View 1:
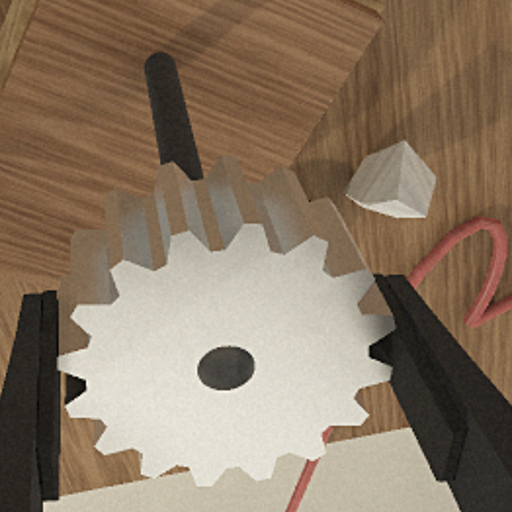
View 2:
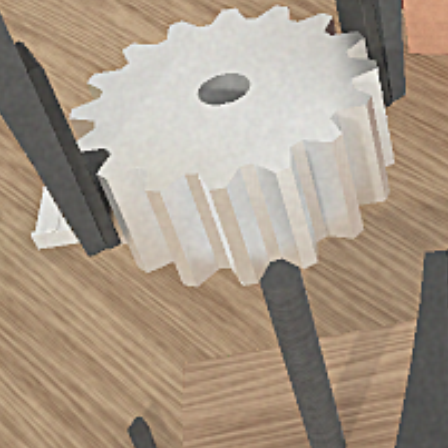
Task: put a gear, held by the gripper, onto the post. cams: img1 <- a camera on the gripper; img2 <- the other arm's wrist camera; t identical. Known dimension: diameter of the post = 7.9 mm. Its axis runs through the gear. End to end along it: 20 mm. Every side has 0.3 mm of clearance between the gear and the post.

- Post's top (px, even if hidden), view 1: (189, 206)
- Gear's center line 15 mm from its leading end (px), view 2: (231, 112)
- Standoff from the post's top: 24.4 mm
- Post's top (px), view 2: (279, 273)
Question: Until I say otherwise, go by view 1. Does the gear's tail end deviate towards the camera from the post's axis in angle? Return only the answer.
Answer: Yes
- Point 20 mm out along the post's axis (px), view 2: (257, 199)
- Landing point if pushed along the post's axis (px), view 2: (279, 273)
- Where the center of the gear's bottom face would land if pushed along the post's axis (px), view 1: (189, 206)
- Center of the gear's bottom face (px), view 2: (252, 181)
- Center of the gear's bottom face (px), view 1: (206, 288)
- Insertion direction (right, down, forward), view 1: [-0.02, -0.58, 0.82]
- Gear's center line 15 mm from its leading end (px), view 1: (221, 347)
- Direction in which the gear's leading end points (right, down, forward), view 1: [-0.02, -0.52, 0.85]
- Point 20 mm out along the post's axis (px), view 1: (203, 272)
